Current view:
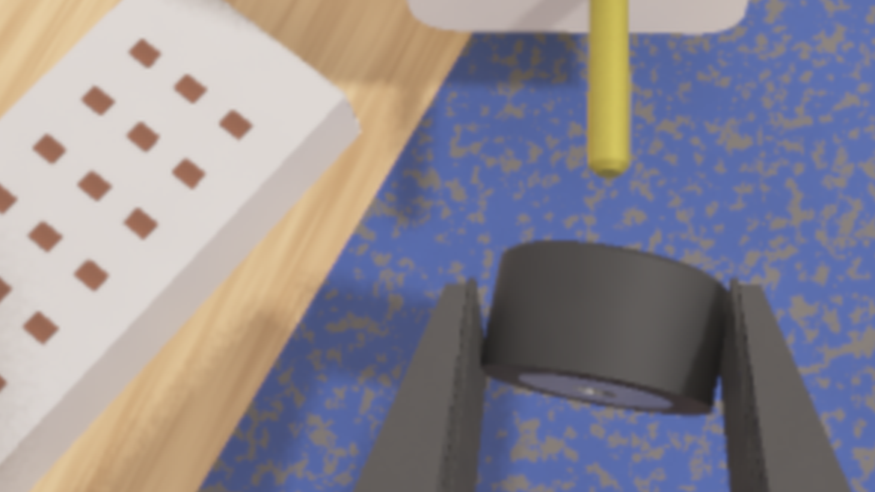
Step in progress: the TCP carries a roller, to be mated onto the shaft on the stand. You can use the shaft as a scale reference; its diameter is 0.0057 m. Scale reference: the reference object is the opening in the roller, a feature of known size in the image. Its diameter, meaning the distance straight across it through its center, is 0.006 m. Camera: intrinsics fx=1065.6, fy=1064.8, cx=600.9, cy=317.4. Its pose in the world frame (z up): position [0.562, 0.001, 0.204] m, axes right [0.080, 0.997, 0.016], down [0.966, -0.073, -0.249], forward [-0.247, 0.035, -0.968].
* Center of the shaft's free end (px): (608, 173)
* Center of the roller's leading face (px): (616, 274)
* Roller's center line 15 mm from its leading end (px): (596, 386)
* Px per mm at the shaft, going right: 7.4
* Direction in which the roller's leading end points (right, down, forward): [0.18, -0.97, 0.19]
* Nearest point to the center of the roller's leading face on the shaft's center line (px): (608, 275)
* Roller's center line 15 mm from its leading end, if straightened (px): (616, 387)
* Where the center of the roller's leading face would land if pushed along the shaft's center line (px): (616, 172)

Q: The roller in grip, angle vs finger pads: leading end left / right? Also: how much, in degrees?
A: Right, 10 degrees

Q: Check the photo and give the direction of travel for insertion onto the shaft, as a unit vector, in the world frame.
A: [-1.00, 0.08, 0.00]

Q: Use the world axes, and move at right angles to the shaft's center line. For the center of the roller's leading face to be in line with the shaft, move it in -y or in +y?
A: -y

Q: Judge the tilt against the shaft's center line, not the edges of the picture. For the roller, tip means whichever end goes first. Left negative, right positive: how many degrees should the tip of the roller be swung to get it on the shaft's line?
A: -10°

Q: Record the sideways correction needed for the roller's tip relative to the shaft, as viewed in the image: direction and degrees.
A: Left, 10°

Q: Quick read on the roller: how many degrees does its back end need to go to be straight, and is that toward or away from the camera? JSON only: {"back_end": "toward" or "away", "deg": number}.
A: {"back_end": "toward", "deg": 3}

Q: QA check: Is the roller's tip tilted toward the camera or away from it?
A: The tip is tilted 3° toward the camera.

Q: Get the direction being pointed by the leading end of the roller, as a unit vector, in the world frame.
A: [-0.97, 0.25, 0.06]
